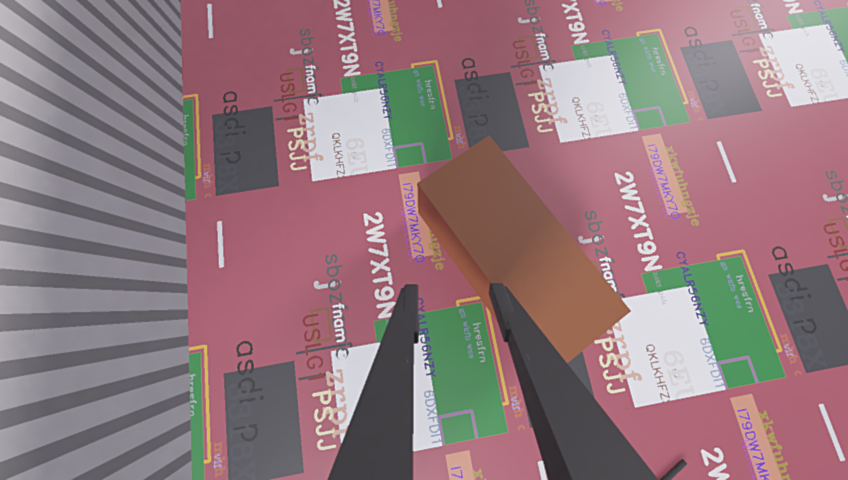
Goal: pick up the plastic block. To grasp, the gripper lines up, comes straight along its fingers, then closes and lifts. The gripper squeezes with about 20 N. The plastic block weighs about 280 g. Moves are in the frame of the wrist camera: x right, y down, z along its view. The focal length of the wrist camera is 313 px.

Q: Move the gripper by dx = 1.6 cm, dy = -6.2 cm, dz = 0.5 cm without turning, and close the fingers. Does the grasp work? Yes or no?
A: No

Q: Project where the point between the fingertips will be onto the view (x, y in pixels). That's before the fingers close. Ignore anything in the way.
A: (484, 162)

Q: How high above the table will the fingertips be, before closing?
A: 6.8 cm
